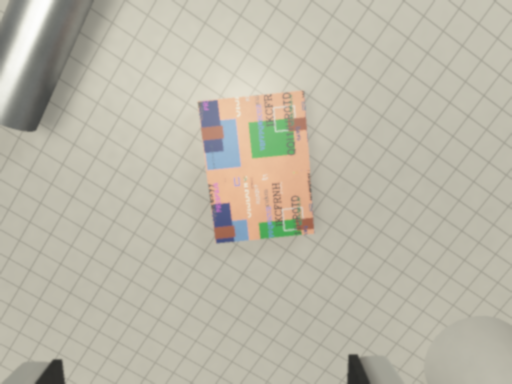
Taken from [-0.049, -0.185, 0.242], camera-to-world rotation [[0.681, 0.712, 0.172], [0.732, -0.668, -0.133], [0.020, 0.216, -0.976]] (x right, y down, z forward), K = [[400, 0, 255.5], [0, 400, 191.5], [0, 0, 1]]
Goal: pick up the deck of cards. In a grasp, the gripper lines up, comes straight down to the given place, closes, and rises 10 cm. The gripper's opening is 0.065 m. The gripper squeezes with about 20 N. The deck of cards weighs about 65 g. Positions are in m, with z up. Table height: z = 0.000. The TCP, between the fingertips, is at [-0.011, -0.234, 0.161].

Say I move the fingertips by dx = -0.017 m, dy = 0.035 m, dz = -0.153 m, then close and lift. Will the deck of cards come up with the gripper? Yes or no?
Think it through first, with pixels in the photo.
Open fingertips: [200, 147] and [311, 146]
Their height above the table: 0.008 m
Way in: clear.
The fingers overlap it by 0.009 m from their tips.
Width at the pads: 0.059 m
Once gripped, the pads press on it about 5° from head-on.
Weight: about 65 g
Center of mass: [257, 167], 0.012 m horizontally from the middle of where it's gripped
The pads can hold that.
Answer: Yes

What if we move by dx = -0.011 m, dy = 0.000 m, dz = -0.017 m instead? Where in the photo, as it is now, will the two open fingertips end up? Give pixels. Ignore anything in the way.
[63, 308] and [306, 305]

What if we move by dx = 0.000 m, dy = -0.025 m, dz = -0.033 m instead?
[58, 355] and [262, 352]
